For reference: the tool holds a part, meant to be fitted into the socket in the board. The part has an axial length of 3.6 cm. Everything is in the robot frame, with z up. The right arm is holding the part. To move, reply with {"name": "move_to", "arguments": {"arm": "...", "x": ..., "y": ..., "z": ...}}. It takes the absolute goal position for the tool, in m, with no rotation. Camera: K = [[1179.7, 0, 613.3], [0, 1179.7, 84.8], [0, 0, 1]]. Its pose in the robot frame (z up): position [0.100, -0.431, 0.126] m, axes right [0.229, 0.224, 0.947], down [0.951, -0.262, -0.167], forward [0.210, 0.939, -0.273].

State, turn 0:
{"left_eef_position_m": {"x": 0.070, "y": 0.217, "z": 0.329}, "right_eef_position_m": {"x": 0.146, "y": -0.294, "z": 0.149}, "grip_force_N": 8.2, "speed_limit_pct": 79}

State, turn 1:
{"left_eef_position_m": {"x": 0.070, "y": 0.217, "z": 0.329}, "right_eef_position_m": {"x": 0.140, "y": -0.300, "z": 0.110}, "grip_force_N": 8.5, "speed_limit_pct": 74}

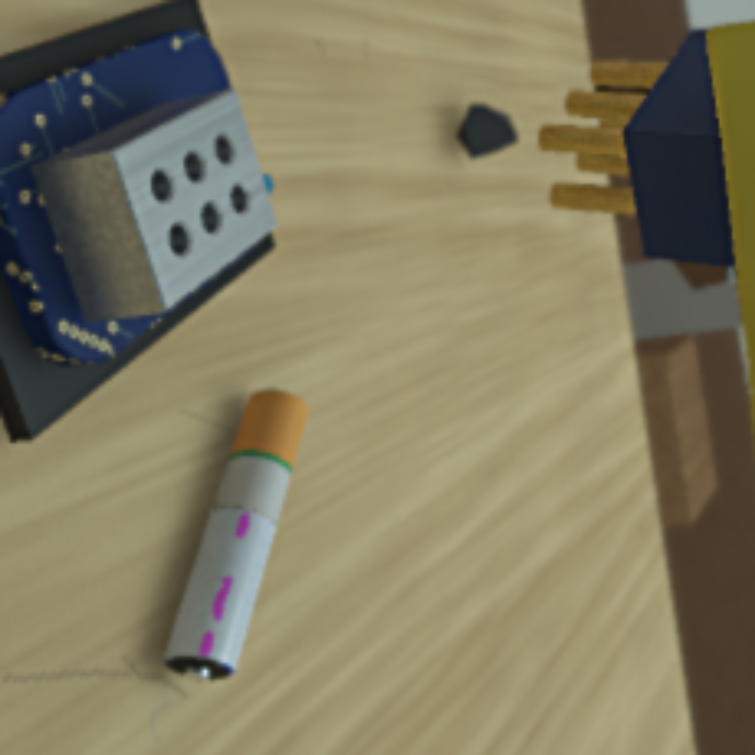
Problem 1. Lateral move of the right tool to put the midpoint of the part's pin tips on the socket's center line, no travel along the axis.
{"name": "move_to", "arguments": {"arm": "right", "x": 0.142, "y": -0.291, "z": 0.110}}
